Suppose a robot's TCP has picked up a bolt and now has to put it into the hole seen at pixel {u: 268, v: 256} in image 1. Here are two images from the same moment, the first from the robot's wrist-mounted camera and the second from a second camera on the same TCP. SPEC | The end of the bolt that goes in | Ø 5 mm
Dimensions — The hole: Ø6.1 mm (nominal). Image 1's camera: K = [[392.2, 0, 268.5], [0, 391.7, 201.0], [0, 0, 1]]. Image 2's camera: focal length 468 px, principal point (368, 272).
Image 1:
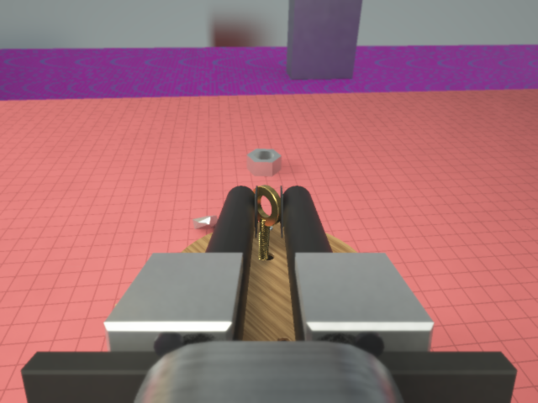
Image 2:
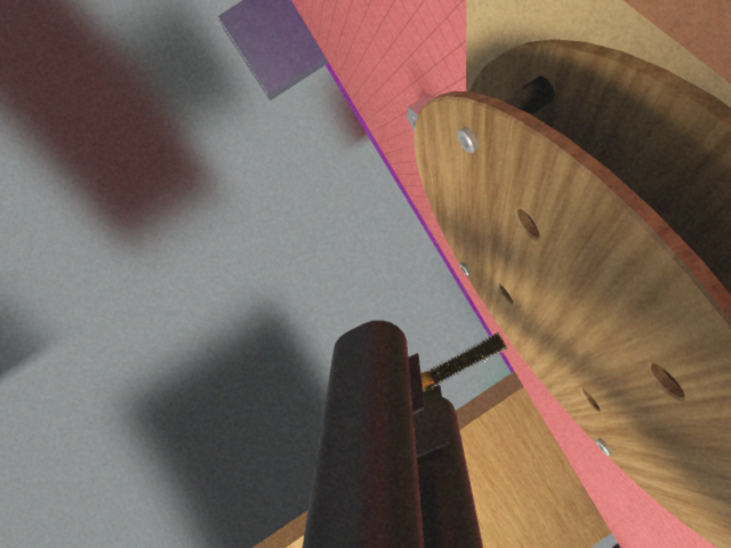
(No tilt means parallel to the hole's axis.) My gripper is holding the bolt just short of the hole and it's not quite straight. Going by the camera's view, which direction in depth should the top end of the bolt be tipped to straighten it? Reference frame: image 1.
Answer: Toward the camera
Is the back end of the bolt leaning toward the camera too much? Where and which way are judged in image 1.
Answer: No
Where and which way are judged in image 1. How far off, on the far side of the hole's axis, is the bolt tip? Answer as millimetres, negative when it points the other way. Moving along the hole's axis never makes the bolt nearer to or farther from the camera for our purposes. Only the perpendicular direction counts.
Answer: -12.2
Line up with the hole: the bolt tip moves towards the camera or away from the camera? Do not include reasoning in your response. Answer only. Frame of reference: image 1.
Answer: away
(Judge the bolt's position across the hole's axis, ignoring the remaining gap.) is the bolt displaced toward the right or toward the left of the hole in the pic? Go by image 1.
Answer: toward the left
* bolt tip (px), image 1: (263, 257)
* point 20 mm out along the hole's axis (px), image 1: (269, 225)
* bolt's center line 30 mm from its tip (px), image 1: (266, 203)
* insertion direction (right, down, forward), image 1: [-0.02, 0.84, 0.54]
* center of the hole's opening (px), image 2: (505, 293)
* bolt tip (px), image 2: (502, 340)
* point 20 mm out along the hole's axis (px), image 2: (442, 335)
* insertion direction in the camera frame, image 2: [0.83, -0.55, 0.02]
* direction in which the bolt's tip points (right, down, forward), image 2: [0.87, -0.49, -0.08]
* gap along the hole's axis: 9.3 mm
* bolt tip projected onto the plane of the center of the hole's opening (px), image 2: (534, 318)
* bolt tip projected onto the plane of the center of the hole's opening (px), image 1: (262, 271)
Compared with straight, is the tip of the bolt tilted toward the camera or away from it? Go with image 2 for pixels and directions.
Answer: The tip is tilted 4° toward the camera.
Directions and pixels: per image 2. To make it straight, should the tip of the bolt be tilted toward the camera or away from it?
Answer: The tip should be tilted 4° away from the camera.
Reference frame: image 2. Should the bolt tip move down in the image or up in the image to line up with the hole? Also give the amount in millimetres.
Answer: up, 9.2 mm
